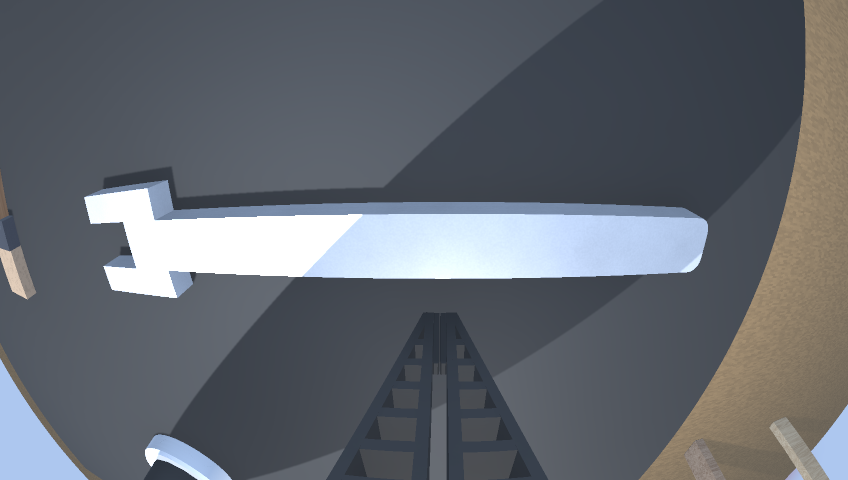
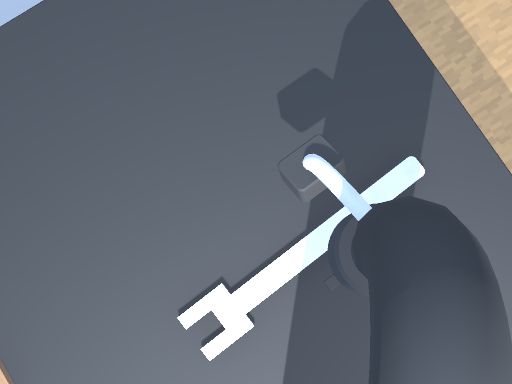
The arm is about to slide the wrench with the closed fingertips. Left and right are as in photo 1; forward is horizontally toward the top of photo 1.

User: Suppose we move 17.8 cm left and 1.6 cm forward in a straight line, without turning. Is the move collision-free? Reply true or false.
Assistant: false
